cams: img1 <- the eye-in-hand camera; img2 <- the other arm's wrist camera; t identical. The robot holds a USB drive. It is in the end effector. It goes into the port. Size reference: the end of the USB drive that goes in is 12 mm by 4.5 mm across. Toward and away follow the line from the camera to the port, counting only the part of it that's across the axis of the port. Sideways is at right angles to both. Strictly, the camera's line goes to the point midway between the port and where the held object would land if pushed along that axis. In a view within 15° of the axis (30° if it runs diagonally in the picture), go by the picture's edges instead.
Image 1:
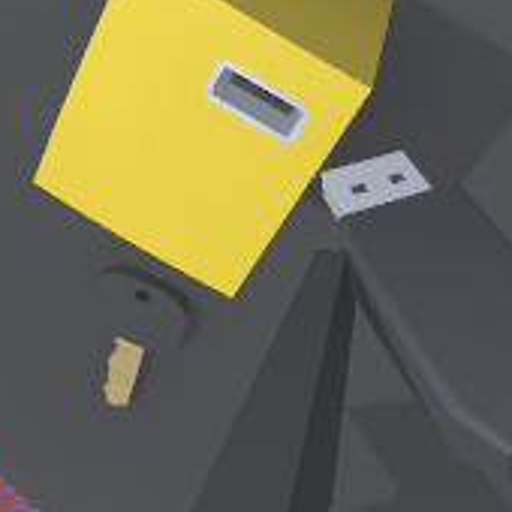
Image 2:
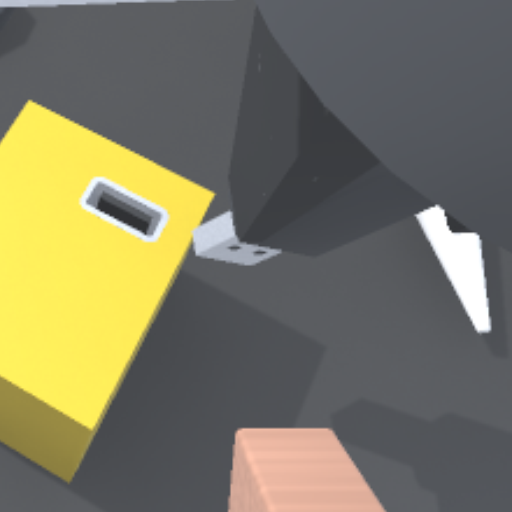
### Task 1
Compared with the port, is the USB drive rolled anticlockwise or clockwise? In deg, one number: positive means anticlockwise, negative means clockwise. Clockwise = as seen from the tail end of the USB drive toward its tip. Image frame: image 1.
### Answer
+33
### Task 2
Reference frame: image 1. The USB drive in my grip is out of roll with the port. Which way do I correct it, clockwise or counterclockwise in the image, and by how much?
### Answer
Clockwise, by 33°.
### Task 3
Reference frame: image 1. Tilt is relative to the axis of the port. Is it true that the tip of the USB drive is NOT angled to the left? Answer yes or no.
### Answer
no
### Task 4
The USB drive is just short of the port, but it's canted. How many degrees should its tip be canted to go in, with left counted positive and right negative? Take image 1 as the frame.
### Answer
-27°
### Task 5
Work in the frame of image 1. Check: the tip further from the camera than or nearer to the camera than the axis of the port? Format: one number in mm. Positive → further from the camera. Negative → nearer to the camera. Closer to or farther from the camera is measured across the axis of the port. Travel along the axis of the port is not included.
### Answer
+3
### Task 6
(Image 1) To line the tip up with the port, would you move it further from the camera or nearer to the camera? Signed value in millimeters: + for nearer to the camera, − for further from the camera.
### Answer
+3
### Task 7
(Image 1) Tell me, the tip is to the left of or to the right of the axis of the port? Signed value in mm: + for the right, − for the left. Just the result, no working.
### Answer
+17
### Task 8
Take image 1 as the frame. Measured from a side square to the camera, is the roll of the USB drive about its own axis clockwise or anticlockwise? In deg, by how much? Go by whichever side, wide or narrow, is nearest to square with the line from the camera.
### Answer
23° clockwise
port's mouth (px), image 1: (256, 102)
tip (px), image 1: (363, 173)
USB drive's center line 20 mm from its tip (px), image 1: (426, 264)
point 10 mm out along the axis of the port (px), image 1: (238, 140)
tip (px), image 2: (221, 248)
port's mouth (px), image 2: (124, 208)
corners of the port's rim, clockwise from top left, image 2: (98, 180), (163, 214), (151, 238), (85, 203)
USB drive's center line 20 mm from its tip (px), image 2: (309, 205)
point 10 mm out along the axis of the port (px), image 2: (132, 181)
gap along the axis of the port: 3 mm
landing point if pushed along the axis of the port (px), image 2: (217, 255)
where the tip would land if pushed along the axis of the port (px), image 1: (365, 161)
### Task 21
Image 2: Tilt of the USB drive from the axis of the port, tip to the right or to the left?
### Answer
left
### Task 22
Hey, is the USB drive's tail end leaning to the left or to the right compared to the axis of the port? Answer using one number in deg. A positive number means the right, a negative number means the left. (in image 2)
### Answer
+26
